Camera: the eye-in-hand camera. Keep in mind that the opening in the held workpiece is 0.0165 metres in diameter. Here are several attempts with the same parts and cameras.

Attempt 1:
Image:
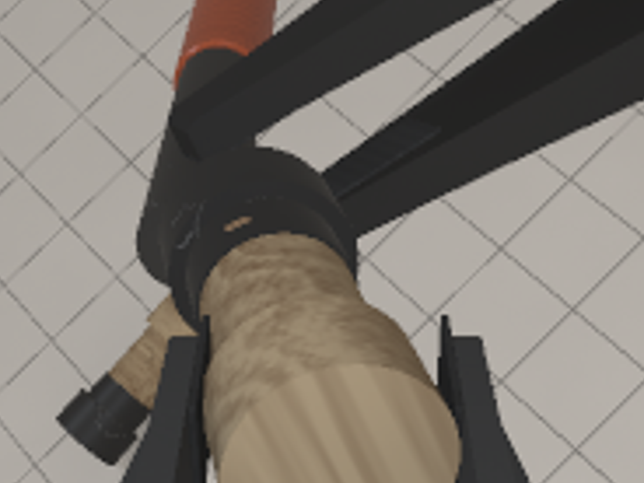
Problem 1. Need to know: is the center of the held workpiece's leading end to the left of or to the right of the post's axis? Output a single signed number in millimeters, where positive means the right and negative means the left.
8.6
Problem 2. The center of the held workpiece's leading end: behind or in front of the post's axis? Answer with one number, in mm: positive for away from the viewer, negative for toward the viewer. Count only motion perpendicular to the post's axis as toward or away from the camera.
-5.8
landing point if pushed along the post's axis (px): (251, 221)

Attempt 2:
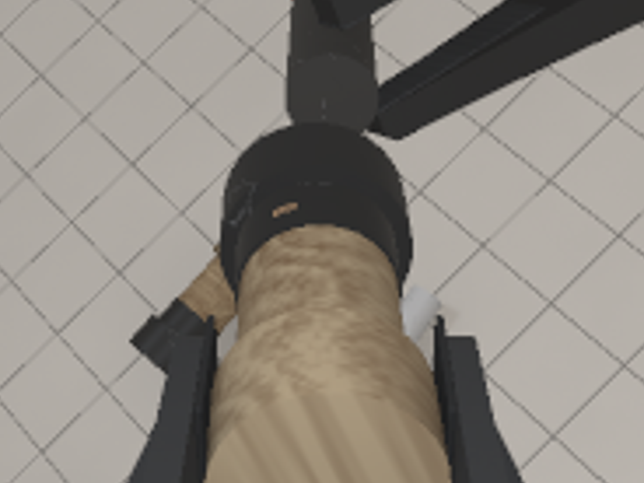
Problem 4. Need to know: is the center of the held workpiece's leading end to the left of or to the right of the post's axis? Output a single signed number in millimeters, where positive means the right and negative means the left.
-2.8
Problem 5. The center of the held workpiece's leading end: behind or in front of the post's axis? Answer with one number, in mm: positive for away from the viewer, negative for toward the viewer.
1.2
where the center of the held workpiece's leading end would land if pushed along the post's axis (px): (315, 106)

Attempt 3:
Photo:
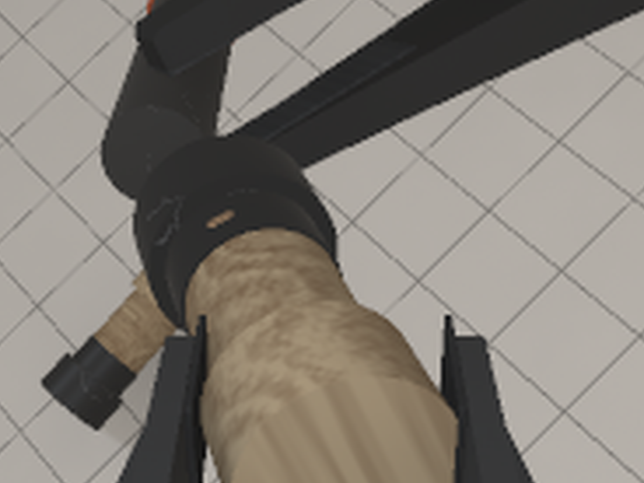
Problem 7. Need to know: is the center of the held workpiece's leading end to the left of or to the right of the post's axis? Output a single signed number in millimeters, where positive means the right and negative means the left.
11.6
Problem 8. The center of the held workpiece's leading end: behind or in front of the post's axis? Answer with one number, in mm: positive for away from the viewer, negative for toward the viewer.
3.2
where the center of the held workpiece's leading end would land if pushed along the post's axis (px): (227, 194)

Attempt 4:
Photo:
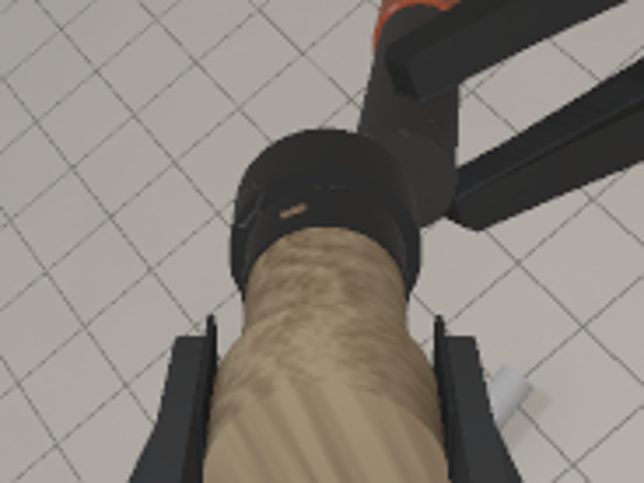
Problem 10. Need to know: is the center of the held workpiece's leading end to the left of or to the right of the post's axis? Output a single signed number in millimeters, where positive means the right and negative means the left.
-10.0
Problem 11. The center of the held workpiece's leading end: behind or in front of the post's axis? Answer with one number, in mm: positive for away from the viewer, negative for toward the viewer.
5.4
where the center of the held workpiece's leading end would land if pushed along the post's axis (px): (327, 202)

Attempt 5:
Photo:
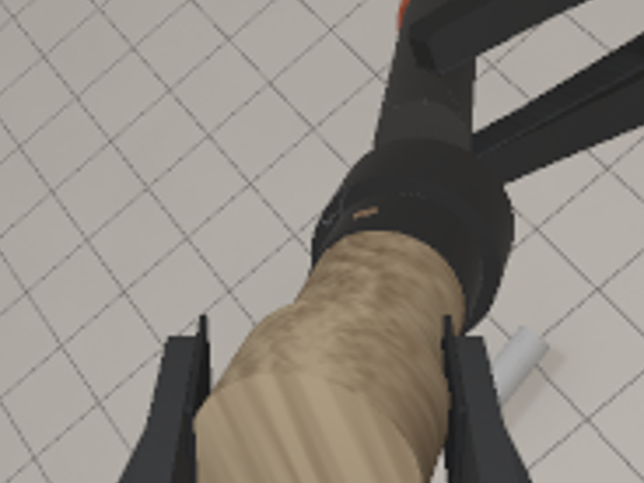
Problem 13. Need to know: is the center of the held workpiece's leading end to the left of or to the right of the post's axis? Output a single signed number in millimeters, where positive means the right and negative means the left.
2.1
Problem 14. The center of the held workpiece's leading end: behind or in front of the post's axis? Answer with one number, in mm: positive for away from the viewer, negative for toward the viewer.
-0.5
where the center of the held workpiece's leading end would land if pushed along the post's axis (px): (434, 145)

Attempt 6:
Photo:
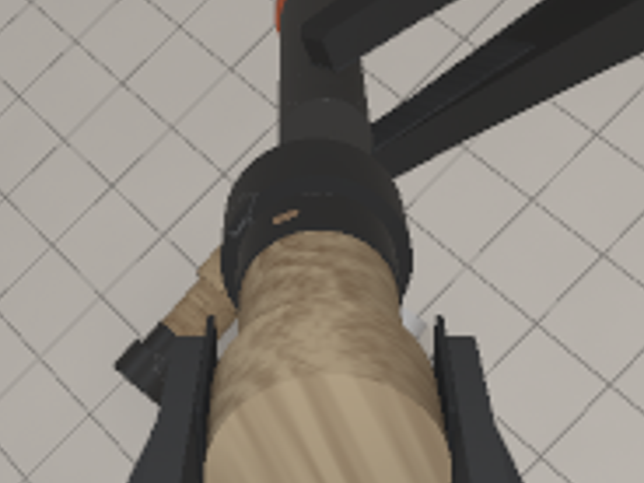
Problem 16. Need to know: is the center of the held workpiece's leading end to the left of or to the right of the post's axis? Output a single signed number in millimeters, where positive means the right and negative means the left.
-2.3
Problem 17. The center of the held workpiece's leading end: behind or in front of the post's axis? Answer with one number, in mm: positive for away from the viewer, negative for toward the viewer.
-1.7
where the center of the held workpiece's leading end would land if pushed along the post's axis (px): (311, 134)

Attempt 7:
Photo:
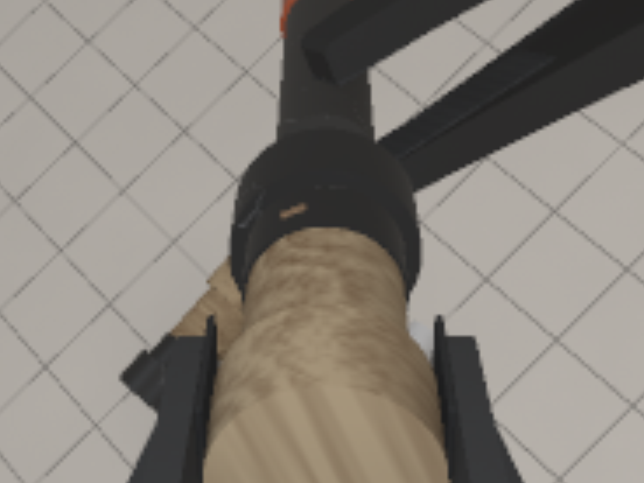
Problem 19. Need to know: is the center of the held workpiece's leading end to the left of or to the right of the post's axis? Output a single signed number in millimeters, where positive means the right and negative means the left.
0.0
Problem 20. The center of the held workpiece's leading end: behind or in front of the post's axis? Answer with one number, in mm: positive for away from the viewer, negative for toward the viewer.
0.0
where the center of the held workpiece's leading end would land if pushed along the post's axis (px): (325, 162)

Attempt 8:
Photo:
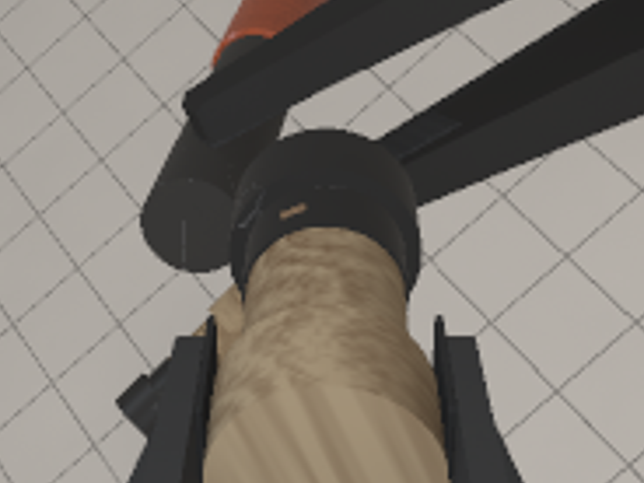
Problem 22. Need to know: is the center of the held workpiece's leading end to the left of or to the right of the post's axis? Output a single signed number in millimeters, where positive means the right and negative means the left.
18.1
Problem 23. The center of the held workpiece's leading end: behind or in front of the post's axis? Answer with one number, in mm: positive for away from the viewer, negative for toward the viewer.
-11.3
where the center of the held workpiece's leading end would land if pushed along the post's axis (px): (327, 203)
